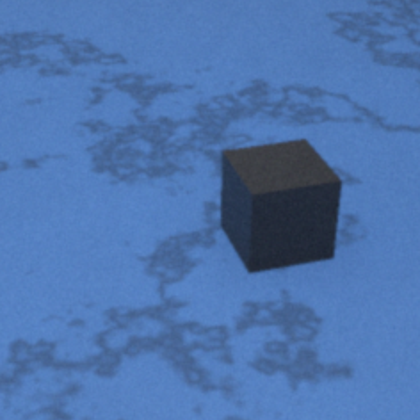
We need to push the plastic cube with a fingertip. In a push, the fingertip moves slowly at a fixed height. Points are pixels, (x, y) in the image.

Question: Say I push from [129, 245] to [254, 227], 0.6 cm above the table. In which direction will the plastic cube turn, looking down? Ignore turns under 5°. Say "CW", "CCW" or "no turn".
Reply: CW
